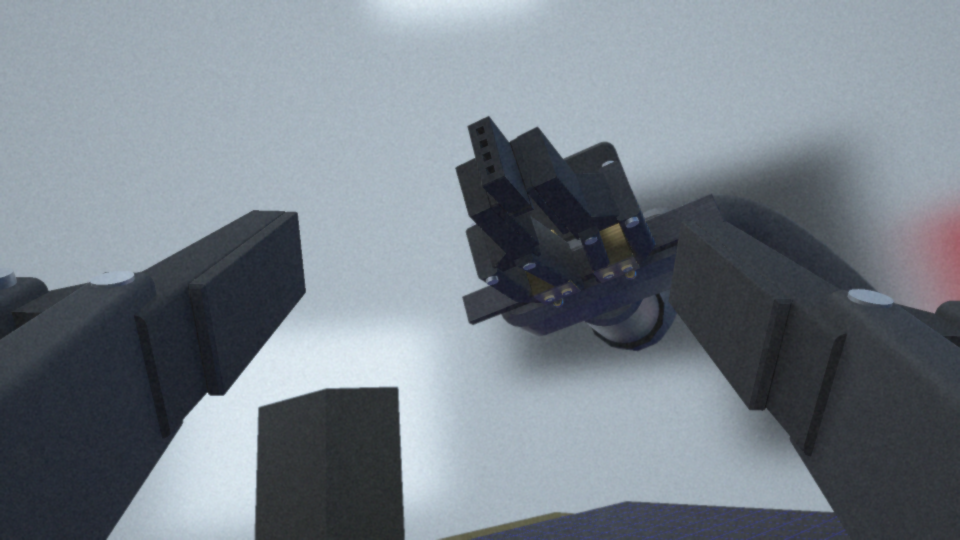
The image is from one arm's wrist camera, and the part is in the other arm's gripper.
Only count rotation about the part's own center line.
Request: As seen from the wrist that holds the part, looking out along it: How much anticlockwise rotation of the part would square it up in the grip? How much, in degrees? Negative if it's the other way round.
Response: -3
